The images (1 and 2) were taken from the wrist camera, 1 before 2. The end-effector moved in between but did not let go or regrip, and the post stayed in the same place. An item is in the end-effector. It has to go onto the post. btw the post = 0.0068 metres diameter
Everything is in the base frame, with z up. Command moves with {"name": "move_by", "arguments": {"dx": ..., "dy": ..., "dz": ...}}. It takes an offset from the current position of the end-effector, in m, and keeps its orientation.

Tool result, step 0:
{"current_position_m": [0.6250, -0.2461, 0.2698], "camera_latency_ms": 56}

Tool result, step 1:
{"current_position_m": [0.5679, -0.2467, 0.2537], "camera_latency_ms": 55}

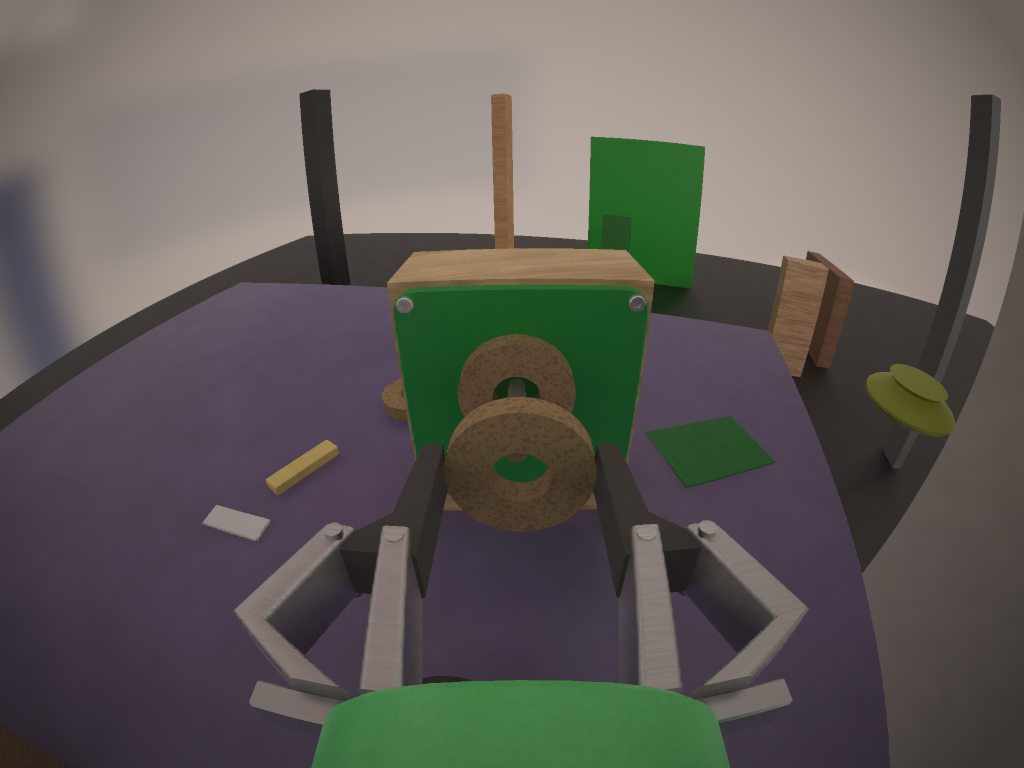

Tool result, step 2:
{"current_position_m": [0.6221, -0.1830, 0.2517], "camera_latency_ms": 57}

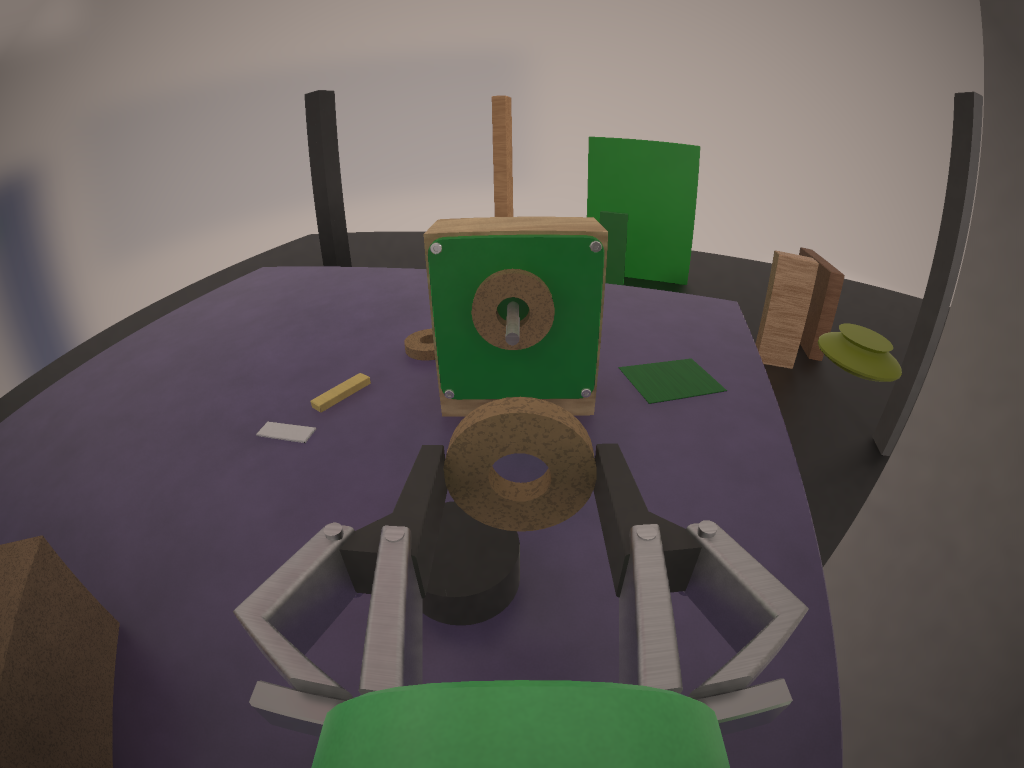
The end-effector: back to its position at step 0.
{"name": "move_by", "arguments": {"dx": 0.0029, "dy": -0.0631, "dz": 0.0181}}
